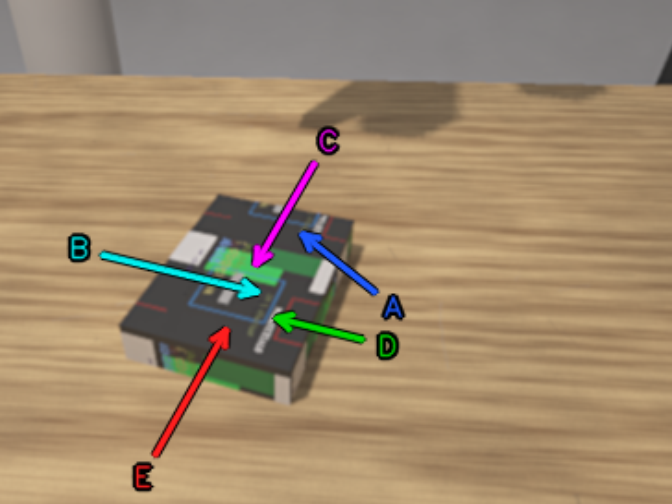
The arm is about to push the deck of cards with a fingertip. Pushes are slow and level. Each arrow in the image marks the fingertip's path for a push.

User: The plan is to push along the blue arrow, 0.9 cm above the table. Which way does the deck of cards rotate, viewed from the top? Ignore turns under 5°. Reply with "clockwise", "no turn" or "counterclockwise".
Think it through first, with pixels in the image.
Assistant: The push goes from (374, 291) to (303, 234).
In the image, it goes mostly left.
The center of mass is at (248, 284).
The push's line passes above the center of mass.
Pushing left, above the center of mass, turns it counterclockwise.
Answer: counterclockwise
